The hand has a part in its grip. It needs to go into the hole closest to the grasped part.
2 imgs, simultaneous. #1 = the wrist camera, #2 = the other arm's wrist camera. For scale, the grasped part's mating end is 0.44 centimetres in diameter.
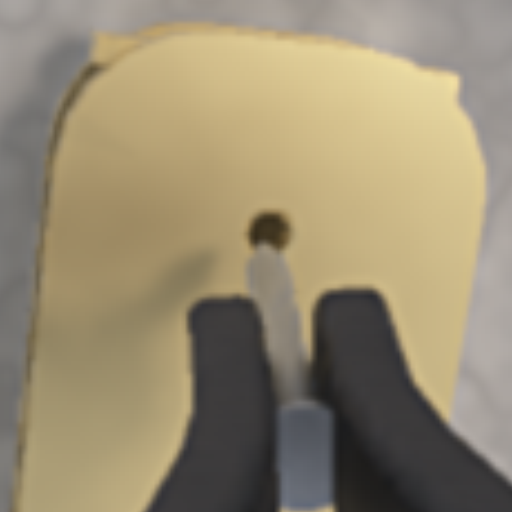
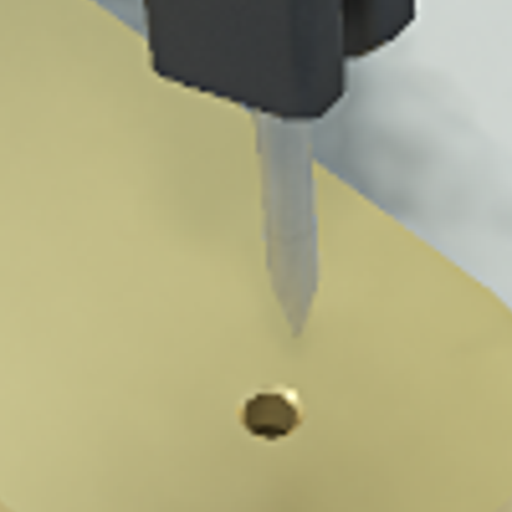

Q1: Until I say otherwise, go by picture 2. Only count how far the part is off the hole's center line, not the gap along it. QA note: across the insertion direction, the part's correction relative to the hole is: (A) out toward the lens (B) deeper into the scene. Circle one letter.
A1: A
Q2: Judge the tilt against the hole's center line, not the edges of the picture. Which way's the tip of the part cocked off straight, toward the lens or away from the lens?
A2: Toward
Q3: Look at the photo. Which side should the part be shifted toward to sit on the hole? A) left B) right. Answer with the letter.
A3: A
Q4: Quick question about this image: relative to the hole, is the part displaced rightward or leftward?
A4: It's displaced rightward.
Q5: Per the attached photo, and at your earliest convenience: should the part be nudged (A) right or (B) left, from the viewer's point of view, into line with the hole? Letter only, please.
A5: B
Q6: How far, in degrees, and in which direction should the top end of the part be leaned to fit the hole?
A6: 7° to the right
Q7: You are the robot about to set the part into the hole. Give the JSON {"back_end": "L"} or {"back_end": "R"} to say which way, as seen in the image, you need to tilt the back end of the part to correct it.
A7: {"back_end": "R"}
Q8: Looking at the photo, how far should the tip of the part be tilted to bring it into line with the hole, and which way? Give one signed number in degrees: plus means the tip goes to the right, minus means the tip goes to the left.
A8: -7°
